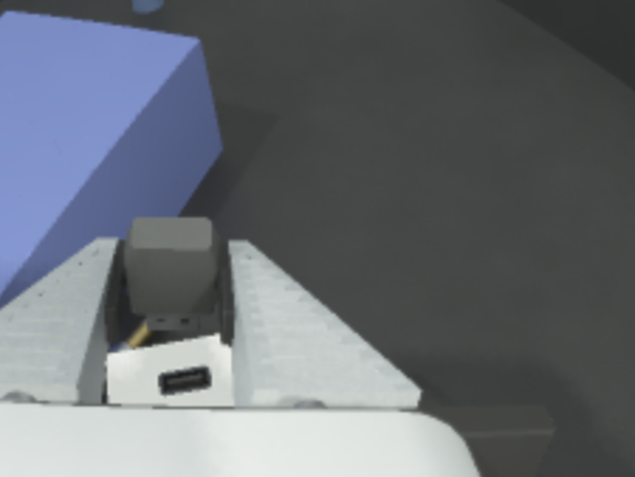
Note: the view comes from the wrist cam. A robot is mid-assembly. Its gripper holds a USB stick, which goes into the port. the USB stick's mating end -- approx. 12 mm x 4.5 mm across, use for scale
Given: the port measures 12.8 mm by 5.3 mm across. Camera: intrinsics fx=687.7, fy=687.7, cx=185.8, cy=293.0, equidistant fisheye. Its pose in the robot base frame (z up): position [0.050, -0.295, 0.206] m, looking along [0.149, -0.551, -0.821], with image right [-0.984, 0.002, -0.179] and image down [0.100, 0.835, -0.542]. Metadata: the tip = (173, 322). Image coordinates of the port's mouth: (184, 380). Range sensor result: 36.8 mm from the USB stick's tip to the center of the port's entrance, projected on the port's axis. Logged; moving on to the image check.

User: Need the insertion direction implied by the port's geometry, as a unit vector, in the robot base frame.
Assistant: [0.00, 0.00, -1.00]
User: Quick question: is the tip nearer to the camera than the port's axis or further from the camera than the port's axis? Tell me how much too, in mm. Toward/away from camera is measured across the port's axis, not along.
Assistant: 4.6 mm nearer
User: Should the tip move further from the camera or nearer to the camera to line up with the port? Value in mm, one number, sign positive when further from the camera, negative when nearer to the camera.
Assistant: 4.6
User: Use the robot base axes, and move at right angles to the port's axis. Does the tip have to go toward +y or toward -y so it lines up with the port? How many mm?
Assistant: 3.4 mm -y
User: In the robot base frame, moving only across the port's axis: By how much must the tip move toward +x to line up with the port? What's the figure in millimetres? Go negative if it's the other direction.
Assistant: 4.2
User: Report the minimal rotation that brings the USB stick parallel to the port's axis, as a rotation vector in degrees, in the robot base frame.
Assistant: [6, 11, 0]
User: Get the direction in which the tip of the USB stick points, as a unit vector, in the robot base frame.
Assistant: [0.18, -0.11, -0.98]
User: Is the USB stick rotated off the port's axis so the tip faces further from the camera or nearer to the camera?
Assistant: further
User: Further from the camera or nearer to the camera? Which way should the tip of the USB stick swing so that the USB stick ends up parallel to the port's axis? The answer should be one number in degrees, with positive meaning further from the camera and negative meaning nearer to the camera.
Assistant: -9
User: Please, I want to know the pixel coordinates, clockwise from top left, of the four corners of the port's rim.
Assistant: (161, 376), (206, 368), (208, 385), (163, 393)
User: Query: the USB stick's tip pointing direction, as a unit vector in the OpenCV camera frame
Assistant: [-0.01, 0.46, 0.89]
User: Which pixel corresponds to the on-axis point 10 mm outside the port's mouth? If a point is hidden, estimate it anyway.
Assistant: (177, 364)
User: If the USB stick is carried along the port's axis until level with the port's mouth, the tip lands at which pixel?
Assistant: (200, 390)
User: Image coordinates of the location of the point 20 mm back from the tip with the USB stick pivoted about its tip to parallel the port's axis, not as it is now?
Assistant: (154, 272)
